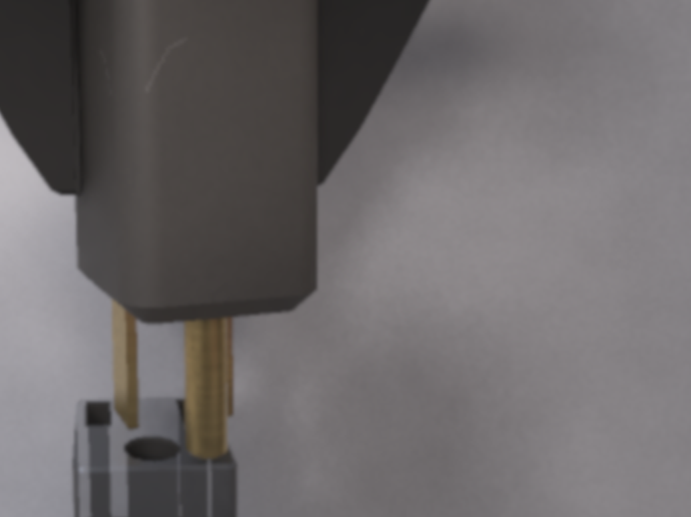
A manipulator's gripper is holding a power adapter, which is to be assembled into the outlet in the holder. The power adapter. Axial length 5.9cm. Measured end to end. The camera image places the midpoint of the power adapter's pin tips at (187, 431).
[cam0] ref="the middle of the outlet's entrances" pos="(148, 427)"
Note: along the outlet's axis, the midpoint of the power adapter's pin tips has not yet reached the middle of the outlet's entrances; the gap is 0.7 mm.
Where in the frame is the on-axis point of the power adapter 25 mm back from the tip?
(184, 230)
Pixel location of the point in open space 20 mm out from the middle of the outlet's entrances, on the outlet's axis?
(144, 273)
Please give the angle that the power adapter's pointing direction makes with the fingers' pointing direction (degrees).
0
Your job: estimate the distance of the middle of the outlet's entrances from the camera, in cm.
9.4 cm
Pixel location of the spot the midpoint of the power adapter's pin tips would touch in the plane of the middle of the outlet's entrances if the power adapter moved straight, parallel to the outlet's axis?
(187, 436)
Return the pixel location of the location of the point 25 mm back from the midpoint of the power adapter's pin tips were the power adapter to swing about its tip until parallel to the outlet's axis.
(184, 230)
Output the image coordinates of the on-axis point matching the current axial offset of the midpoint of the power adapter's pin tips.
(148, 422)
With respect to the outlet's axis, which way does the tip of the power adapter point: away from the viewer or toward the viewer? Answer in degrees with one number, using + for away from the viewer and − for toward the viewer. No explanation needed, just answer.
0
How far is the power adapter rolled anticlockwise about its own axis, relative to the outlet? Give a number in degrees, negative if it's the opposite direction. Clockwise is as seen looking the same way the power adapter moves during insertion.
14
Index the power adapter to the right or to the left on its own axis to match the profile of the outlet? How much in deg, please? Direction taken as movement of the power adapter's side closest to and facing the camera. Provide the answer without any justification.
14° left
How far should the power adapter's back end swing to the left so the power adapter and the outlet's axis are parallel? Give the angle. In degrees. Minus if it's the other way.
0
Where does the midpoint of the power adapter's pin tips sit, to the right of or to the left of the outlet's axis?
Right
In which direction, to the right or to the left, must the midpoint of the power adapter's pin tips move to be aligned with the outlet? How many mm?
5 mm left
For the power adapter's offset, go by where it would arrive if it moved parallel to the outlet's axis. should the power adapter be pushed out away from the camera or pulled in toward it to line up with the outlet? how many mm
pushed out away from the camera, 2 mm
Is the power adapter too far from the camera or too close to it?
Too close to the camera, by 2 mm.
